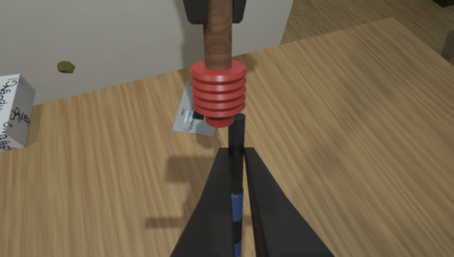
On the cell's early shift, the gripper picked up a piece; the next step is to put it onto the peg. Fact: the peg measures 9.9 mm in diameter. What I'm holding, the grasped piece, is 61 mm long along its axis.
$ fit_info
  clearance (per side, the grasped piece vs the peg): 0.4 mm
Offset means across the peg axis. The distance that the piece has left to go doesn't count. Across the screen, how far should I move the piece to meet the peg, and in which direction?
9.5 mm to the right

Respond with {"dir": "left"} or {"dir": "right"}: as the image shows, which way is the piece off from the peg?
{"dir": "left"}

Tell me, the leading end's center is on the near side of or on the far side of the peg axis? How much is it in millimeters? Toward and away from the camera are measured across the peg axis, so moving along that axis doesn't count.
9.5 mm to the near side

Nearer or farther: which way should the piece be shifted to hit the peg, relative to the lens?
Farther

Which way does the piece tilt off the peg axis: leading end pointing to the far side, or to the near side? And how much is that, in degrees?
5° to the far side

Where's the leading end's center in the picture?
(219, 120)

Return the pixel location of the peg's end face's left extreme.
(228, 115)

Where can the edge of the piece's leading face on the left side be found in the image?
(205, 120)

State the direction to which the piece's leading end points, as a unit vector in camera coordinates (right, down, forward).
[0.01, 0.84, 0.54]

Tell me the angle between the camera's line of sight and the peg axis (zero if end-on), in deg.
65

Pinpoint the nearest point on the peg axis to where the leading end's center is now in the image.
(236, 113)

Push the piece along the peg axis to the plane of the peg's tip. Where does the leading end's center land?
(219, 123)

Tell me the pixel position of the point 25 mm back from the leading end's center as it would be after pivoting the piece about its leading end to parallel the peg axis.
(218, 74)

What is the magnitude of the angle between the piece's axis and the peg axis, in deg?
5
